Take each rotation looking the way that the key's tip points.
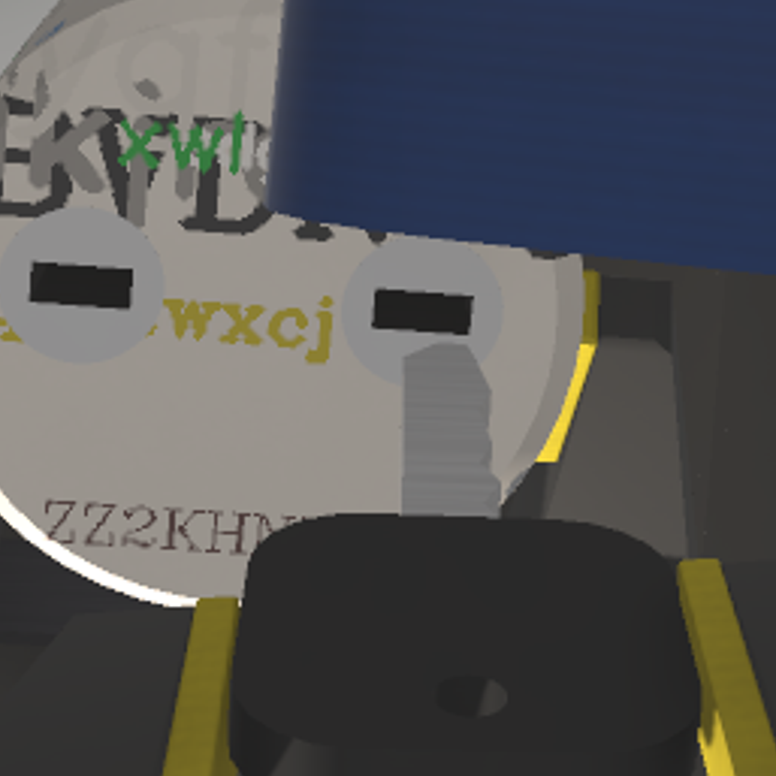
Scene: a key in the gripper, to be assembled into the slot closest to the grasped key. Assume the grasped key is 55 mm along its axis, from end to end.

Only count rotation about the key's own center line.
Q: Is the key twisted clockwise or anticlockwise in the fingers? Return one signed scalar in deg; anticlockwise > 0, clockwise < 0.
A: -7
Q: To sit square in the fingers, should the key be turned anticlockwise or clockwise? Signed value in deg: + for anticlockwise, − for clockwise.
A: 7
